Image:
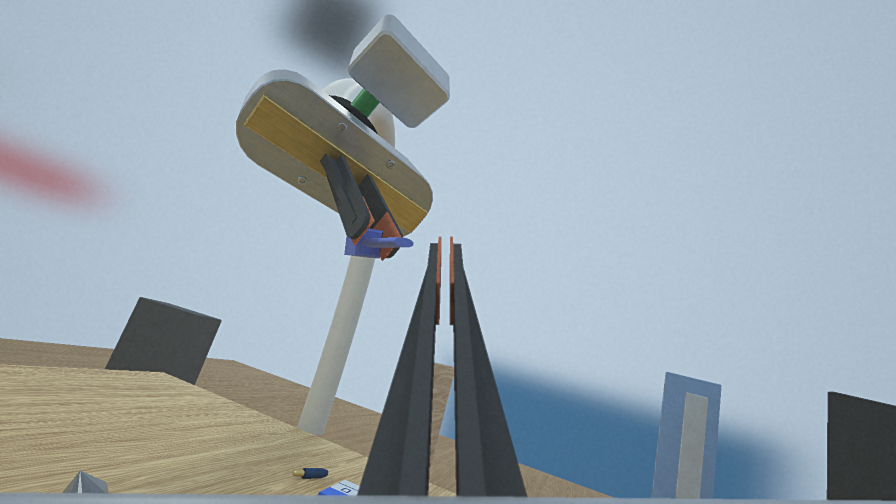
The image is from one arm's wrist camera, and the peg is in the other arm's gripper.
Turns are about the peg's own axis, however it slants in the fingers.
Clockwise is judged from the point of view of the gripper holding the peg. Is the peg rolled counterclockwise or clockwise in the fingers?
clockwise
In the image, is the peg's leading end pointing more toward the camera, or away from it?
toward
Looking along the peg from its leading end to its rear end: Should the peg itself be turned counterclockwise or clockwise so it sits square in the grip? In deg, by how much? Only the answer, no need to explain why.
20 degrees clockwise
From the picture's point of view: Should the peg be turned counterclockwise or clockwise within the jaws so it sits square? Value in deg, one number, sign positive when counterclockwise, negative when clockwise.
-20
